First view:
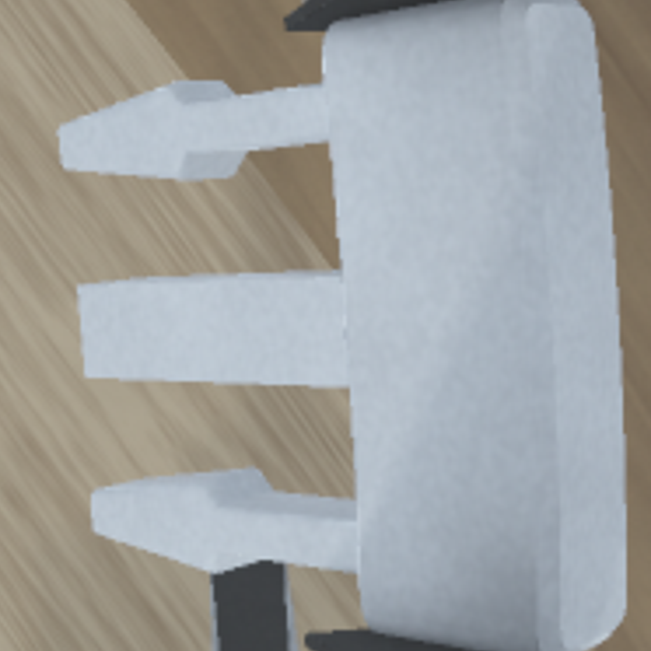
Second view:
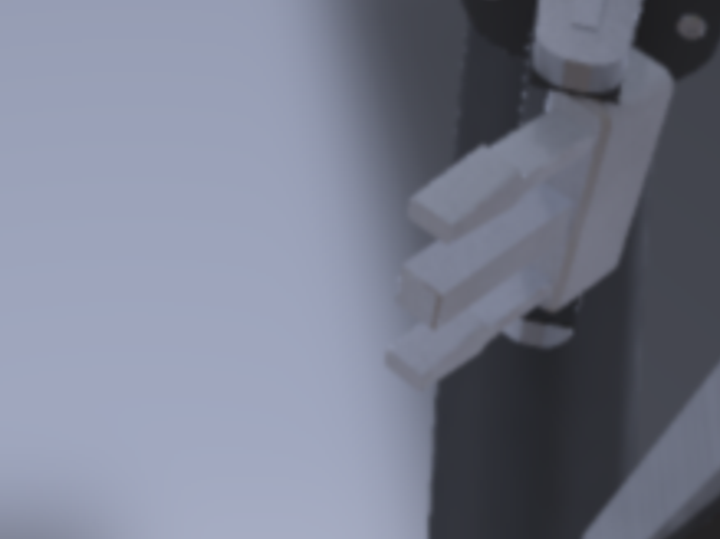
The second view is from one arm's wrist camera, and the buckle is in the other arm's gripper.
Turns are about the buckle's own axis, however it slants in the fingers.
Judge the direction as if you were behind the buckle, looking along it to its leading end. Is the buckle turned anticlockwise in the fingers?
Yes
